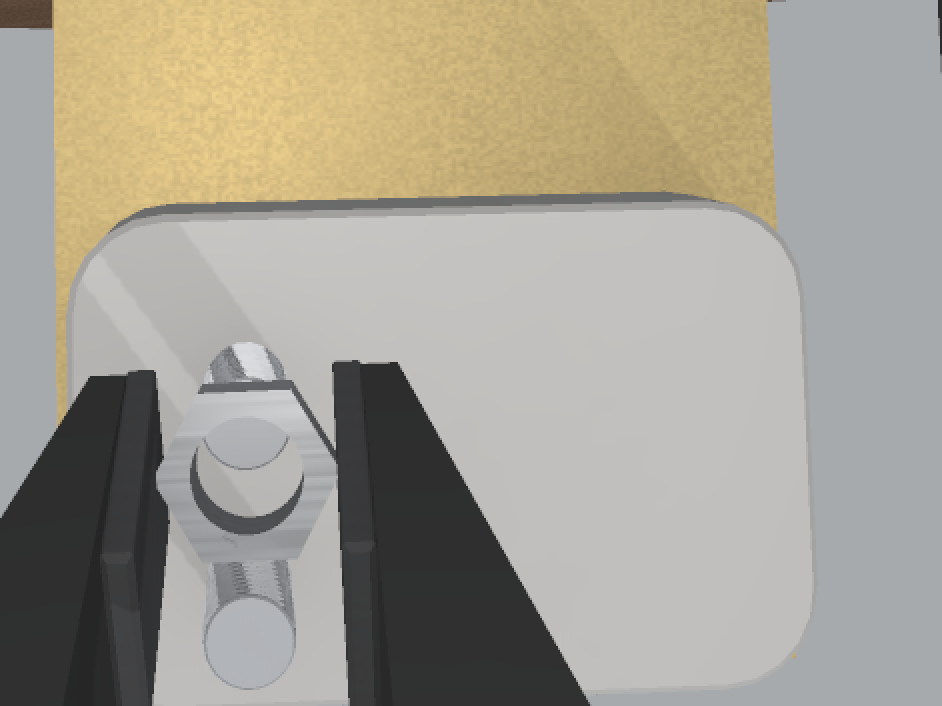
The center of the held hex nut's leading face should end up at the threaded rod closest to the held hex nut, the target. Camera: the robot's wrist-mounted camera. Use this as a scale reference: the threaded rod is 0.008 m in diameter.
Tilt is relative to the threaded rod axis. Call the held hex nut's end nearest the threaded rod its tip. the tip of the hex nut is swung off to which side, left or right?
right

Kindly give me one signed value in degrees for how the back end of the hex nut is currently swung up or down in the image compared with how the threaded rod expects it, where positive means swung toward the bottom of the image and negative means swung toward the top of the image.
-4°

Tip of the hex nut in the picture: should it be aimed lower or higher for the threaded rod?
higher

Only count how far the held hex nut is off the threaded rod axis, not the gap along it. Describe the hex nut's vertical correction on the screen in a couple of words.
Move it up
